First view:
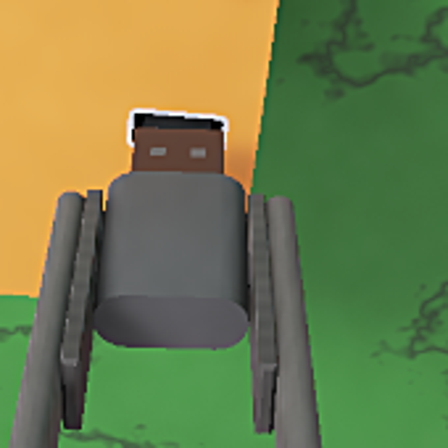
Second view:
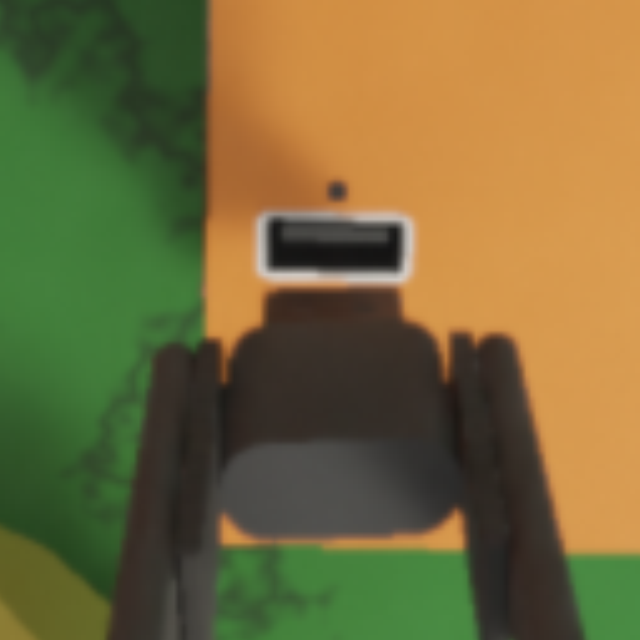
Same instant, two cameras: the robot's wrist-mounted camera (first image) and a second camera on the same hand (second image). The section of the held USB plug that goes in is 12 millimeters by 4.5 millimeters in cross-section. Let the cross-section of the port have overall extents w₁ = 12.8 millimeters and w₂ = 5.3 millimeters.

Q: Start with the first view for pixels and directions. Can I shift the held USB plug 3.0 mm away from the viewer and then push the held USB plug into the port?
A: No. Swing the held USB plug's rear end 2 degrees toward the viewer, pivoting on its leading end. Roll it 4 degrees clockwise, as seen from its rear end. Then make that move, and guide it straight in.
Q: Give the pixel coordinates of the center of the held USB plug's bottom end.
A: [179, 141]
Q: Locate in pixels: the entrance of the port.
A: [177, 131]
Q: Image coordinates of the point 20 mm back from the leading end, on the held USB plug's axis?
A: [174, 235]
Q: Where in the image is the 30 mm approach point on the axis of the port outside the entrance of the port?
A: [171, 264]
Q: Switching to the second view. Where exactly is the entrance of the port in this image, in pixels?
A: [334, 246]
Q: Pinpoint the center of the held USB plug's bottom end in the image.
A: [332, 309]
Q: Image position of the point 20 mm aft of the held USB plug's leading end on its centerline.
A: [337, 403]
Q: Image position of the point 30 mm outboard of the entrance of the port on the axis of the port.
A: [341, 391]
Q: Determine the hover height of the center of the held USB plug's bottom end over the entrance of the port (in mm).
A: 7.3
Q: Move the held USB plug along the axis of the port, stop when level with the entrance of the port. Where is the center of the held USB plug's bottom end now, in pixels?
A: [331, 277]
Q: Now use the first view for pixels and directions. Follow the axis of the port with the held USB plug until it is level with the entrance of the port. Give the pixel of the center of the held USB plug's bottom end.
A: [180, 113]
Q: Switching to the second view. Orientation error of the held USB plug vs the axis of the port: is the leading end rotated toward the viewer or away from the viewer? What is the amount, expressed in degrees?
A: 2 degrees away
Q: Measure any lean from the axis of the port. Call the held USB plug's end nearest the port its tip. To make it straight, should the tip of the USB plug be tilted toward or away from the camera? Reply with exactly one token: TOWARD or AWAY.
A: TOWARD
